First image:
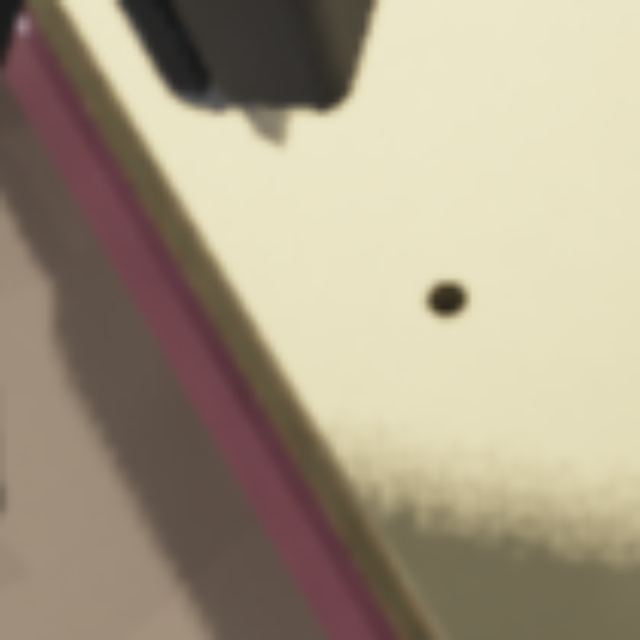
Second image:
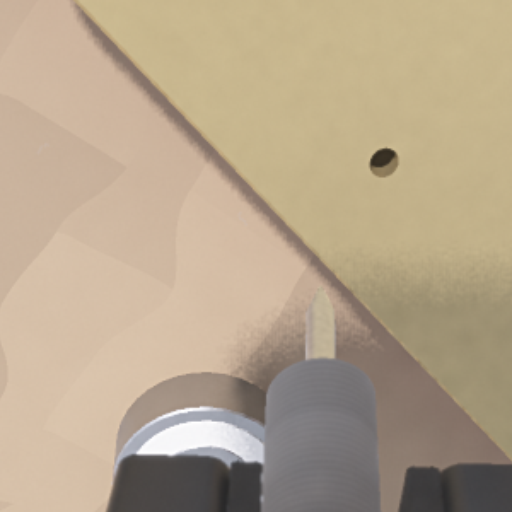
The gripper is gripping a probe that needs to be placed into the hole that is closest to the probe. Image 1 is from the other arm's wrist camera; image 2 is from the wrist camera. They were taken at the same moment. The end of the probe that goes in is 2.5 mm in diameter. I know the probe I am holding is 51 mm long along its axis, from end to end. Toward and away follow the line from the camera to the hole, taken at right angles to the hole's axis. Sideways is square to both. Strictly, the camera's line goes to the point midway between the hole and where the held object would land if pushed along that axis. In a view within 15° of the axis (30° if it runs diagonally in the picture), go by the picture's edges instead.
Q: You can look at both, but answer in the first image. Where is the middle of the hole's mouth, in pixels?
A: (447, 299)

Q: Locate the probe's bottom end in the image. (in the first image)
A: (283, 146)

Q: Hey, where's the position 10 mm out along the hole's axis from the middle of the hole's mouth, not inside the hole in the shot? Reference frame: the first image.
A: (438, 215)

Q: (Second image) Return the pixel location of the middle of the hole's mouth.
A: (384, 162)

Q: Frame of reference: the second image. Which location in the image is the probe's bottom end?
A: (320, 287)

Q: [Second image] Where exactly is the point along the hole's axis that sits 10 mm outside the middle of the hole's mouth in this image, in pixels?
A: (397, 201)

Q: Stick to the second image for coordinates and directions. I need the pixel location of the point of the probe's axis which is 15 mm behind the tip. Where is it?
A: (320, 401)

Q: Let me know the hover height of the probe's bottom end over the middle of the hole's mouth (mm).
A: 21

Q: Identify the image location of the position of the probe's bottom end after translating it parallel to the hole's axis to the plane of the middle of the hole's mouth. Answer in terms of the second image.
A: (303, 197)

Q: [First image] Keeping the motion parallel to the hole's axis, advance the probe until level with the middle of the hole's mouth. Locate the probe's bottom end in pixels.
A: (311, 325)

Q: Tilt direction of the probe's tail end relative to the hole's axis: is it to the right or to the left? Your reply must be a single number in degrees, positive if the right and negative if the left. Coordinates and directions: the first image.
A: -8

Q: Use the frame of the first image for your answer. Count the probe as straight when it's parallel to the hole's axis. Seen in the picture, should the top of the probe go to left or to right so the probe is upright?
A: right

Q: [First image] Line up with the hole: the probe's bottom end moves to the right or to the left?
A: right

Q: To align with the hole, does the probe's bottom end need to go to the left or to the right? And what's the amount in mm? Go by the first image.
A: 9 mm right

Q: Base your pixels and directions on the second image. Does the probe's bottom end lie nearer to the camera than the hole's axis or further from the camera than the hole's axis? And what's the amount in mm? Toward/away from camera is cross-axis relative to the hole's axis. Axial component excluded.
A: 1 mm further

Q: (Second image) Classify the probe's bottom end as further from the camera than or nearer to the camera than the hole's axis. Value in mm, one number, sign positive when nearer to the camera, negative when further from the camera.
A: -1

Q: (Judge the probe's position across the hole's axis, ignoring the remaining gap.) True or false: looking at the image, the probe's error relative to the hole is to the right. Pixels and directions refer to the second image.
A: False

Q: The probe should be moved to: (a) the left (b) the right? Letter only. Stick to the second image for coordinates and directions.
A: b
